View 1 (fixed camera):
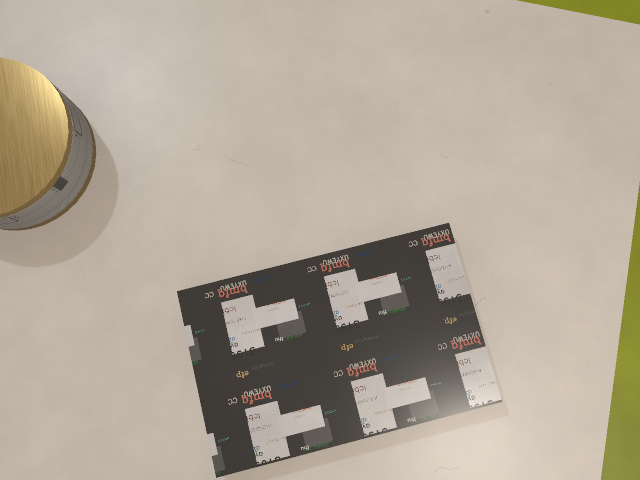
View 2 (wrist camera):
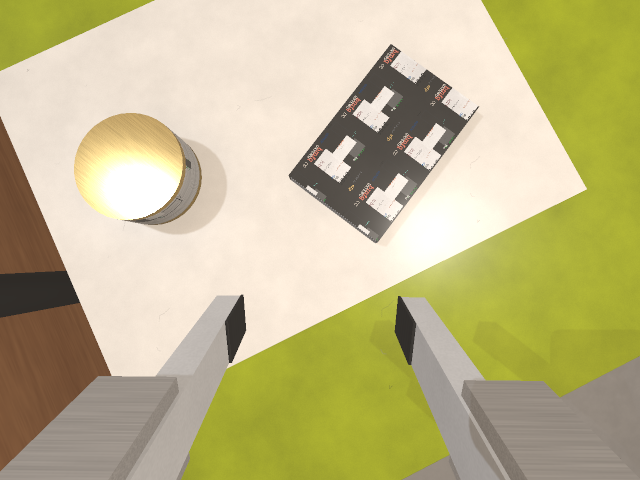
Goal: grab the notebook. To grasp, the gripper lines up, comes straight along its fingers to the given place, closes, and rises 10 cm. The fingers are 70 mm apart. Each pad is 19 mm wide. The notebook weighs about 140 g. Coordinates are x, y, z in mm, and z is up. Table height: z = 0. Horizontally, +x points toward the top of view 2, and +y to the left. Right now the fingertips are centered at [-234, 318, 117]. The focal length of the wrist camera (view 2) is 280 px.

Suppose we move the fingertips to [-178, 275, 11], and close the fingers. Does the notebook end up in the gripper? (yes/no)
no

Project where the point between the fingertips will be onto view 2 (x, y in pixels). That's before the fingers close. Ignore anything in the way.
[371, 221]

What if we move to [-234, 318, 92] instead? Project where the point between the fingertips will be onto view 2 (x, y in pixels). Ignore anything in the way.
[320, 303]

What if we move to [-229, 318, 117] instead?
[320, 301]

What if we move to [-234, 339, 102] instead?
[280, 307]

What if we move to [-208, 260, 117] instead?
[445, 255]

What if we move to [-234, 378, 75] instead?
[223, 299]

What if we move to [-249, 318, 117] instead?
[320, 345]

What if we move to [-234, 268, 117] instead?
[428, 313]

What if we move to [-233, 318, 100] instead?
[320, 304]
